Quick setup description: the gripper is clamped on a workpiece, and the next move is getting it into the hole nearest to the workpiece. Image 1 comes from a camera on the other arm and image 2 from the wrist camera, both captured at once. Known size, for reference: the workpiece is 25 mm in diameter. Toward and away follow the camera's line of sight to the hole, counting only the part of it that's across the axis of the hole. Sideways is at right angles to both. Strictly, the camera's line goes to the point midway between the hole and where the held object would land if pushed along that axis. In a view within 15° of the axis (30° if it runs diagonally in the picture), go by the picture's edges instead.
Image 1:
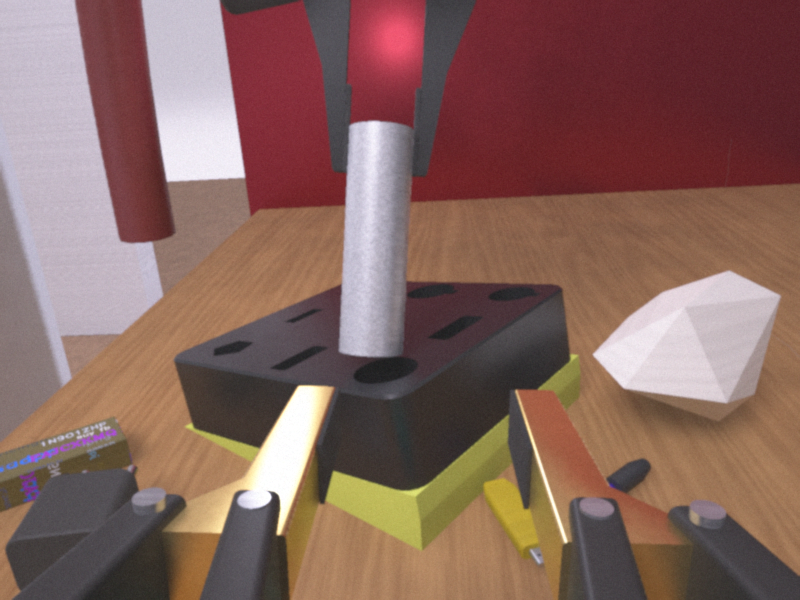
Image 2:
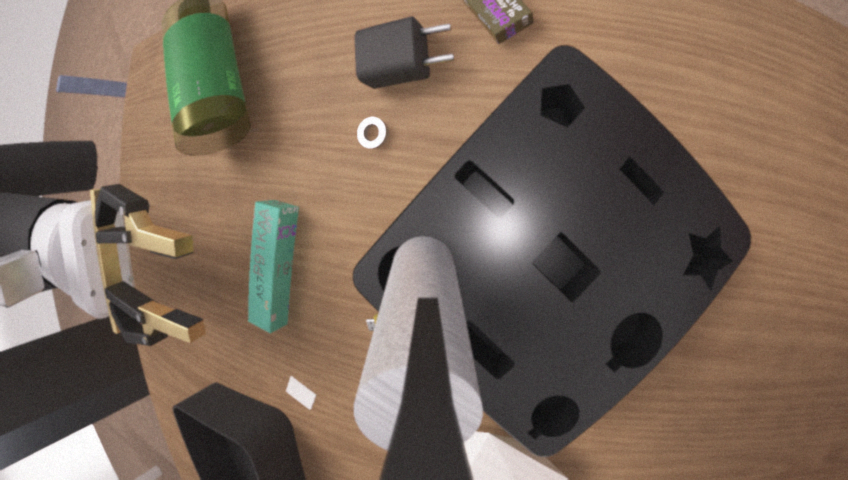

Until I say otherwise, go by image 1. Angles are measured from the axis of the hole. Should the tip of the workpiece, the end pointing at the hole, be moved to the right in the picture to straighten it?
Yes
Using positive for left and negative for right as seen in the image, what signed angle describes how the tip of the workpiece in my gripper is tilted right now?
14.2°
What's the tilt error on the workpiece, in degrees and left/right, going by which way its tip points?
14.2° left
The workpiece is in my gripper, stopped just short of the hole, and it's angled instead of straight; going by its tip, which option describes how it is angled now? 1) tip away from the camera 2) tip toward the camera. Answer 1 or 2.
2
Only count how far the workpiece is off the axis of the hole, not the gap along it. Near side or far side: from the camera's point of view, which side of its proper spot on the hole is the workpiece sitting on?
Far side
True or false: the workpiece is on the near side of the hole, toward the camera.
False
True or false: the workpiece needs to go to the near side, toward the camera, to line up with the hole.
True
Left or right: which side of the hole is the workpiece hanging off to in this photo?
left
